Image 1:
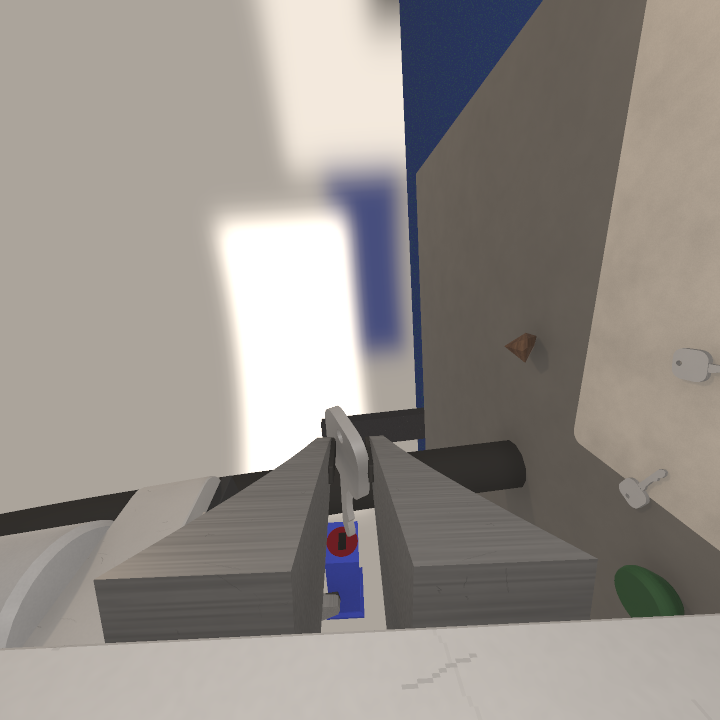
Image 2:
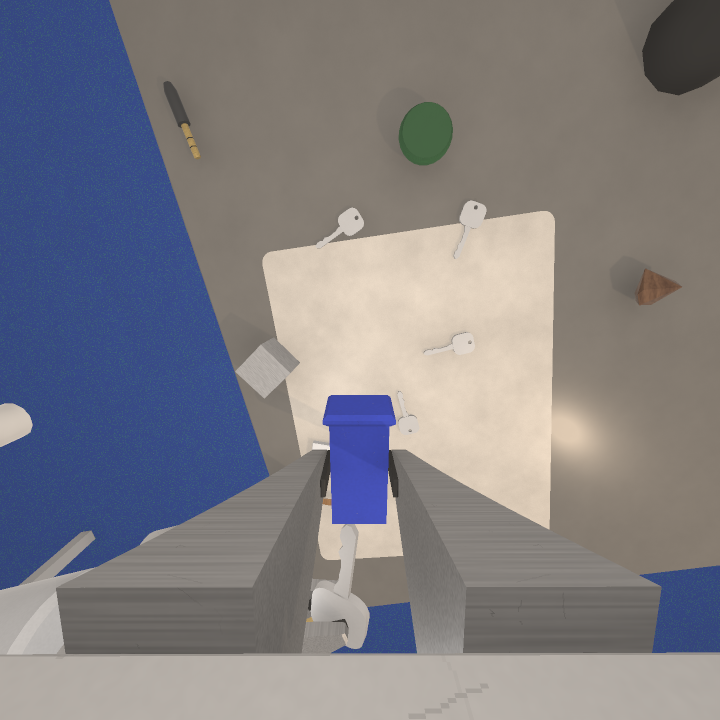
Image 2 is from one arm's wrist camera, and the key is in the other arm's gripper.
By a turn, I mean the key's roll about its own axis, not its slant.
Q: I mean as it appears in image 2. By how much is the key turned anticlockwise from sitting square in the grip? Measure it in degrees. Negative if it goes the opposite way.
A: -25
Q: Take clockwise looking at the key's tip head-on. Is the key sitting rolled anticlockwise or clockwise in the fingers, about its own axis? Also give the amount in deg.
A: clockwise, 25 degrees
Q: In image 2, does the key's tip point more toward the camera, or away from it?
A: toward
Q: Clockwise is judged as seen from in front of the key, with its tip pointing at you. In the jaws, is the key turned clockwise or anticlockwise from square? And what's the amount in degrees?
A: clockwise, 25 degrees
